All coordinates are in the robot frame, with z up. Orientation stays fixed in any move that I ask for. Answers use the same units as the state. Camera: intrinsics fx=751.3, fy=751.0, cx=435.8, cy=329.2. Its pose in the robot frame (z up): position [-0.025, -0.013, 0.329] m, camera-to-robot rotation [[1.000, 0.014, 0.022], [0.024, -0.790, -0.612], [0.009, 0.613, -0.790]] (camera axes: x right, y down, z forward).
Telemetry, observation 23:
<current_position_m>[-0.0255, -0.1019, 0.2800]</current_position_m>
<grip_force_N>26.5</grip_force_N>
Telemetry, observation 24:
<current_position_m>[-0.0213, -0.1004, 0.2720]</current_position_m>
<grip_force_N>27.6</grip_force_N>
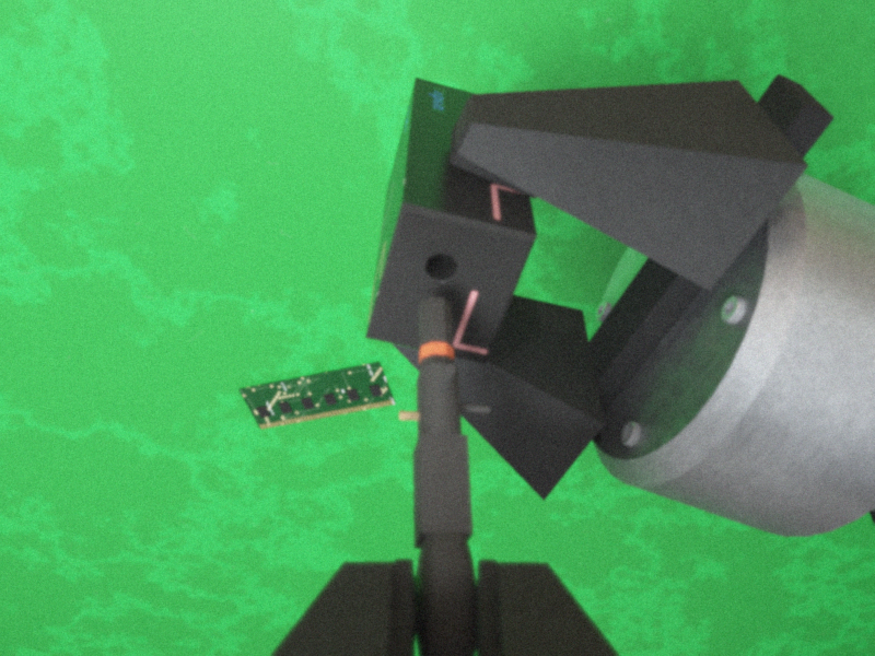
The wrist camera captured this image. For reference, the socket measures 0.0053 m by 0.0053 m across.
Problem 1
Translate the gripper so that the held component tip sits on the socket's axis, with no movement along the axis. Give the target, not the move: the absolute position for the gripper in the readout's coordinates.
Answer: [-0.0203, -0.0983, 0.2720]
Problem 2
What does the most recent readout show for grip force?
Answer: 27.6 N
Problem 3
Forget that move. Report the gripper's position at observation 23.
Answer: [-0.0255, -0.1019, 0.2800]
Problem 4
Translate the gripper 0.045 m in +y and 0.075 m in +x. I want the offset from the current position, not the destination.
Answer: [0.0750, 0.0450, 0.0000]
